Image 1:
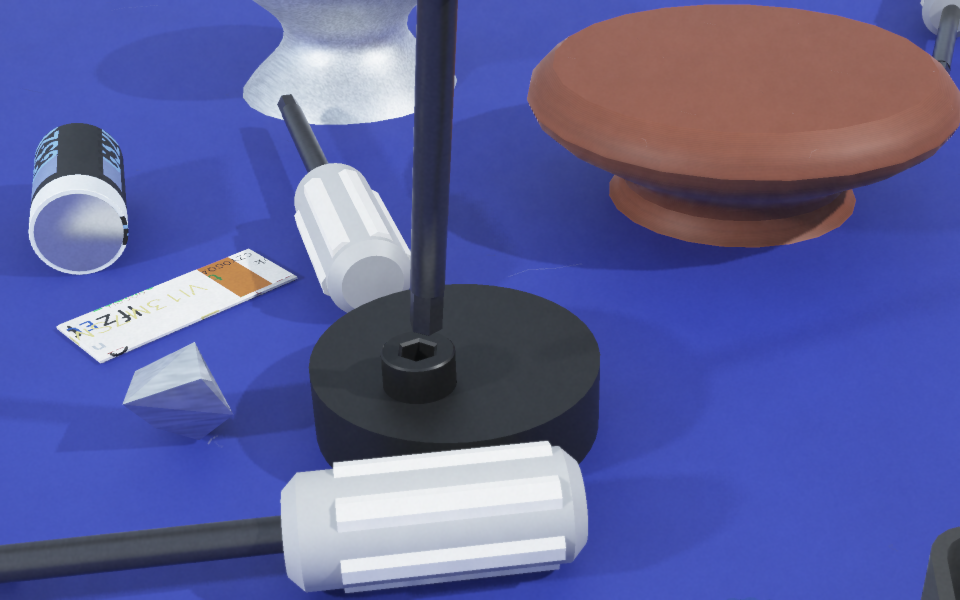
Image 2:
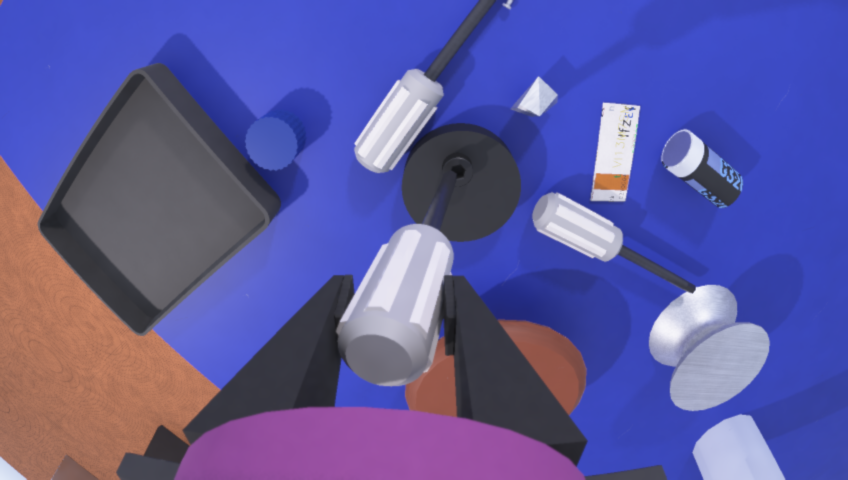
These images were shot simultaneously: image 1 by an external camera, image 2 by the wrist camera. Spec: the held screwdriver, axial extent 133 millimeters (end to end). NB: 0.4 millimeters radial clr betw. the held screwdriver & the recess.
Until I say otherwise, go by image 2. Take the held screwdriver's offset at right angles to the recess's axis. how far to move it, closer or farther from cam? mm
farther, 1.1 mm
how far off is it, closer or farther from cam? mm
closer, 1.1 mm
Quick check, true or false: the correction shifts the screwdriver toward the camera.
False
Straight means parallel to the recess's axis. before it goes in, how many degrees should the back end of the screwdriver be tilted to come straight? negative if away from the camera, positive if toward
-2.9°
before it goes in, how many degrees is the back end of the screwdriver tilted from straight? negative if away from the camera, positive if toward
+2.9°
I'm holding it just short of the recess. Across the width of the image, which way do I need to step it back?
To the right.
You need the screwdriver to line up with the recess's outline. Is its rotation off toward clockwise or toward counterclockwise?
It's off toward counterclockwise.
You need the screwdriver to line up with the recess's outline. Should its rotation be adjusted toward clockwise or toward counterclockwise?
It should be adjusted toward clockwise.
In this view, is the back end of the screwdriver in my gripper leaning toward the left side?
Yes
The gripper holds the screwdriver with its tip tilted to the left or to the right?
The tip is tilted to the right.
